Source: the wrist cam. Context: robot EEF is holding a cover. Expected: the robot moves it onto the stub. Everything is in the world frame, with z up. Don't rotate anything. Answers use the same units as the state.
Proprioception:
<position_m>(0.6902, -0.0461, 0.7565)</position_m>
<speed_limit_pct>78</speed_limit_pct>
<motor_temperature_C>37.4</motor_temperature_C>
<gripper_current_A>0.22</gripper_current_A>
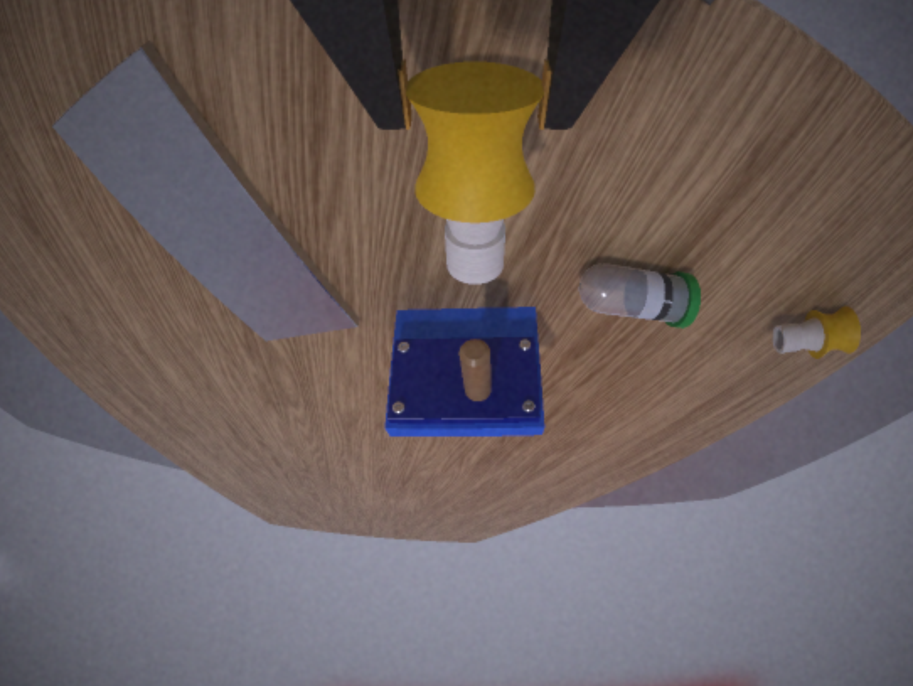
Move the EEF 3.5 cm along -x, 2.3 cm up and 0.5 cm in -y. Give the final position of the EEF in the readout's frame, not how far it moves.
(0.6552, -0.0511, 0.7795)
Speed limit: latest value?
78%
